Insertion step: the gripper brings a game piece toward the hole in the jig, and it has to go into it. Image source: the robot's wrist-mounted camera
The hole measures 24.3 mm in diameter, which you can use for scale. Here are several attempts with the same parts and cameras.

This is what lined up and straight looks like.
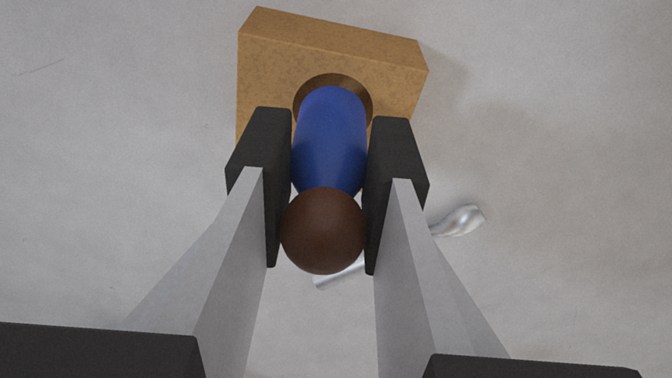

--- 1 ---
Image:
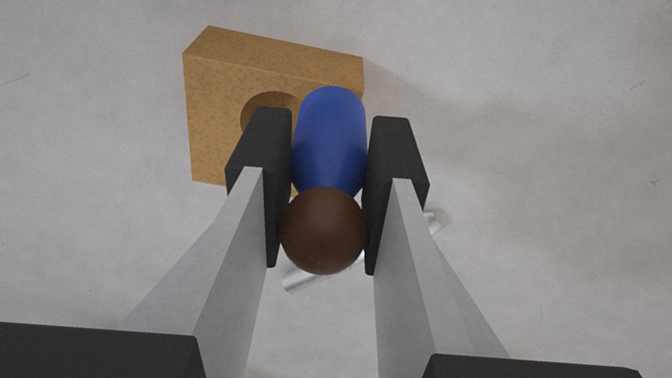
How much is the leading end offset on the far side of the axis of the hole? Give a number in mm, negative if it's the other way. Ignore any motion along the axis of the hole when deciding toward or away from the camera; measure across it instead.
-10
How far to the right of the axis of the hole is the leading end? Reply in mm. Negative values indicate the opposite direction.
+16
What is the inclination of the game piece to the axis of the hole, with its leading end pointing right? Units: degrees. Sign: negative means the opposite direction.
0.0
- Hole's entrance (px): (278, 126)
